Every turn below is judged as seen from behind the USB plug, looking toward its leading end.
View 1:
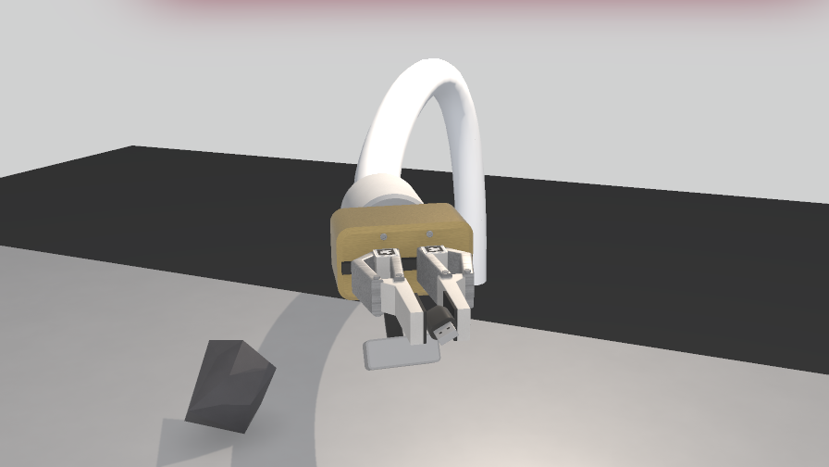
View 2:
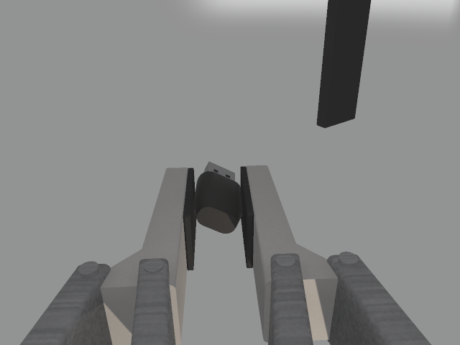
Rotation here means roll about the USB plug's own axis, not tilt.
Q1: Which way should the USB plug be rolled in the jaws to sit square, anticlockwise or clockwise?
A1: Anticlockwise
